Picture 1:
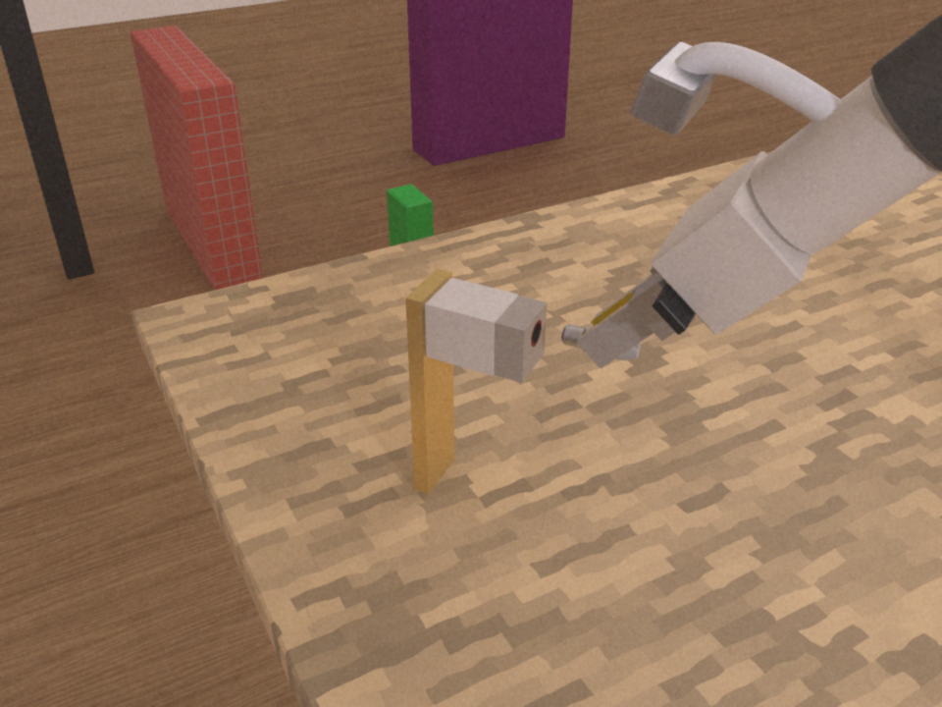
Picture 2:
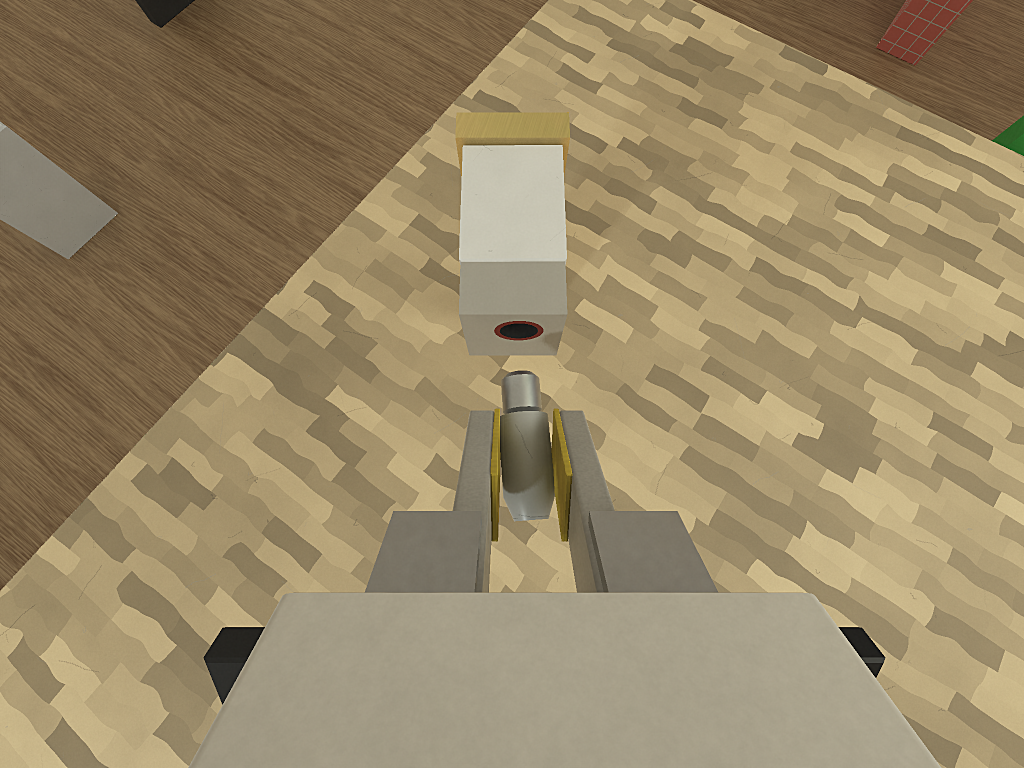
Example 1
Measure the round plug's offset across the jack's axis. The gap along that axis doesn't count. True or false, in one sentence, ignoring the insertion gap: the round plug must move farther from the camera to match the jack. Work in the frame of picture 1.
True, it must move farther from the camera.
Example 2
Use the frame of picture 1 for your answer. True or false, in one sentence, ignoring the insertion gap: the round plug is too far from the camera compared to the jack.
False, it is not too far from the camera.
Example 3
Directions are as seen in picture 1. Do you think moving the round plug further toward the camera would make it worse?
Yes
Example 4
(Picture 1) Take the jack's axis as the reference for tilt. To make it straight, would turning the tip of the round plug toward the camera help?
No
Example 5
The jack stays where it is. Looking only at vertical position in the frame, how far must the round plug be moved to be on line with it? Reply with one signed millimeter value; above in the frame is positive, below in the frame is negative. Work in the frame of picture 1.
-3.9 mm
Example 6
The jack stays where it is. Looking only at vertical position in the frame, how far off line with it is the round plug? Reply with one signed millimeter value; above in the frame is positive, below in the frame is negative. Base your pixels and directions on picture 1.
+3.9 mm
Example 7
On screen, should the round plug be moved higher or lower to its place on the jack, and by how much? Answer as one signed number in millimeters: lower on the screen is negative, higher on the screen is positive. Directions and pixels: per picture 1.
-3.9 mm
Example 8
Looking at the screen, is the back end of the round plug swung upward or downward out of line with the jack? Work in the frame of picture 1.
upward
